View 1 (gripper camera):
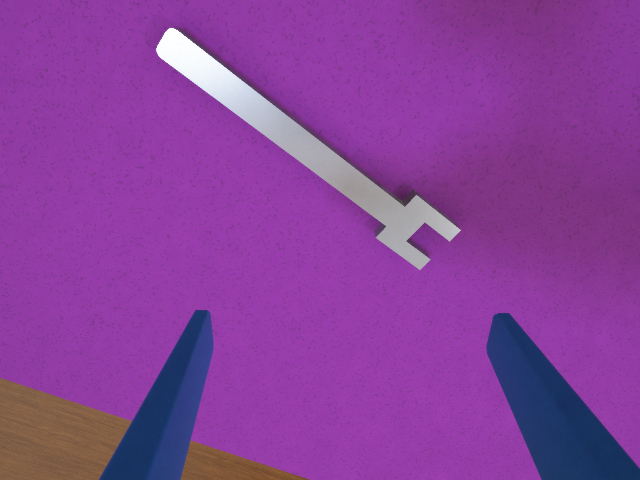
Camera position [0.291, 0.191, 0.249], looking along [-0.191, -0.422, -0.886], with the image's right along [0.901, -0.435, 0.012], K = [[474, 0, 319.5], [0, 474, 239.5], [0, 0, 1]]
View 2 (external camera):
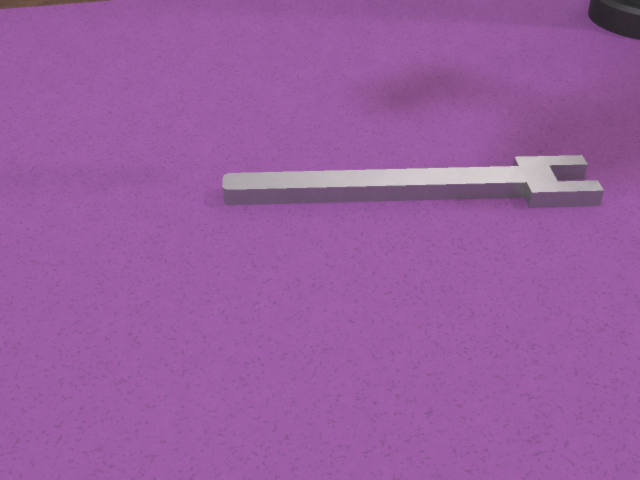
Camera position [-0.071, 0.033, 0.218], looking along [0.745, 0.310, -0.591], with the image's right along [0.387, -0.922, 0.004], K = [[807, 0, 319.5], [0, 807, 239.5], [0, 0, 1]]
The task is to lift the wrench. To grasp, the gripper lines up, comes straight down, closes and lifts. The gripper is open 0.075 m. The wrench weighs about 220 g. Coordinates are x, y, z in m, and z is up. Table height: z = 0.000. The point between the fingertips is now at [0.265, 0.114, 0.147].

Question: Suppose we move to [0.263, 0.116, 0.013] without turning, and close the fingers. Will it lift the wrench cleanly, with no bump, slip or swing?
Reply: No
